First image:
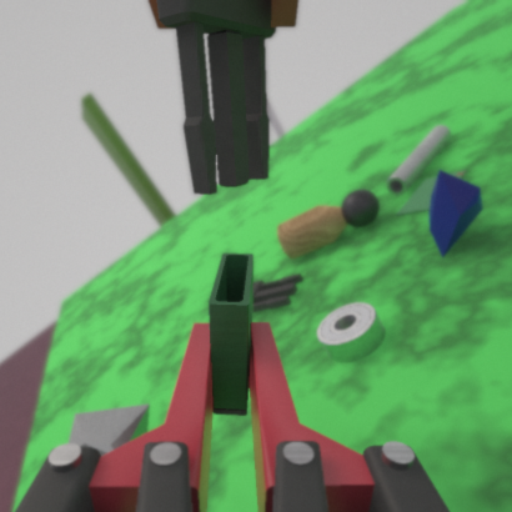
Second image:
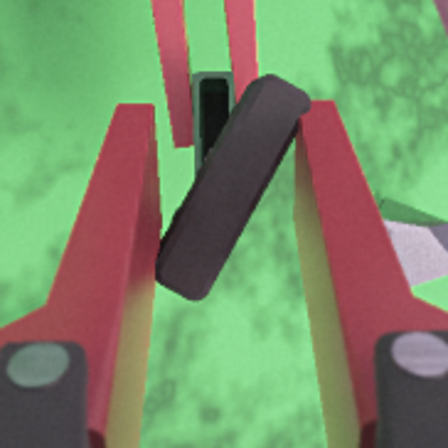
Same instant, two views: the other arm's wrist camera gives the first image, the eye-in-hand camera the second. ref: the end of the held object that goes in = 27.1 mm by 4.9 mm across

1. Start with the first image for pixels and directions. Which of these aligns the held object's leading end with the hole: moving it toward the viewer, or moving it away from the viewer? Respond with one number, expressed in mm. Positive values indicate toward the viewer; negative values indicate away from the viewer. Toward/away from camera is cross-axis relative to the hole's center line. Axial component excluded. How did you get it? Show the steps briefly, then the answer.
Tip at (234, 185), hole at (233, 275)
Gap along the axis ≈ 20.6 mm
Pushed straight in, it lands at (234, 267)
Its miss has a component of 8.0 px away from the viewer
Scale that way ≈ 1.57 px/mm
Offset = 8.0 / 1.57 = 5.1 mm
Answer: 5.1
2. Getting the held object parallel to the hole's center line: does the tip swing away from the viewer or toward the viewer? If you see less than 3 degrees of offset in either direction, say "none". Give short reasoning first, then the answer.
If it were straight, the held object would be seen about 78° from end-on
It's seen about 82° from end-on
Its back end leans 82 - 78 = 4° away from the viewer, so its tip points toward the viewer
Answer: away
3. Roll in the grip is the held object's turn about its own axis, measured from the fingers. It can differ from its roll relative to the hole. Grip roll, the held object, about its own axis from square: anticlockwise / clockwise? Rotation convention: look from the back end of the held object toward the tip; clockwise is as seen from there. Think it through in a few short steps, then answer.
Across its tip, its midline runs from (225, 185) to (243, 185)
Square in the fingers, that would run from (223, 186) to (244, 185)
So it's rolled about 31° clockwise
Answer: clockwise
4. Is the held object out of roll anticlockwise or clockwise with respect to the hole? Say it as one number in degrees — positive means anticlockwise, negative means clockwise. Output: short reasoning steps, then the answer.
Across its tip, its midline runs from (225, 185) to (243, 185)
Matched to the hole, that would run from (223, 186) to (244, 185)
So it's rolled about 30° clockwise
Answer: -30
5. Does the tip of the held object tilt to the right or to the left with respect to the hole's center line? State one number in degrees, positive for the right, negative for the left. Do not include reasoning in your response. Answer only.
4
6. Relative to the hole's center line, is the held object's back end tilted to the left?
yes
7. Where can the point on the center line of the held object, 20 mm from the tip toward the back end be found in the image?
(227, 86)
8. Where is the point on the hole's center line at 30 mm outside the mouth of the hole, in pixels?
(232, 144)
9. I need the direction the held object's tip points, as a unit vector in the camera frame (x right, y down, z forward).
[0.07, 0.89, 0.46]
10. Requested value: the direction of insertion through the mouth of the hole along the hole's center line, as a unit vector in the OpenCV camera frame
[0.00, 0.85, 0.53]
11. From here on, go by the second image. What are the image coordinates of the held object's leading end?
(214, 167)
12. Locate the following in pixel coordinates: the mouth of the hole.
(214, 144)
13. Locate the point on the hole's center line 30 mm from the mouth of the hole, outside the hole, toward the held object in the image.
(212, 137)
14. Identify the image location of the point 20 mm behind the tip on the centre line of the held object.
(221, 174)
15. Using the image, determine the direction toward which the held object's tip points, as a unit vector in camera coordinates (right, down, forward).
[-0.08, 0.01, 1.00]
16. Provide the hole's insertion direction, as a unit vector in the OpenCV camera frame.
[-0.01, 0.08, 1.00]
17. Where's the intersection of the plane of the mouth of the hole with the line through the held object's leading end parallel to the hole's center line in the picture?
(216, 168)
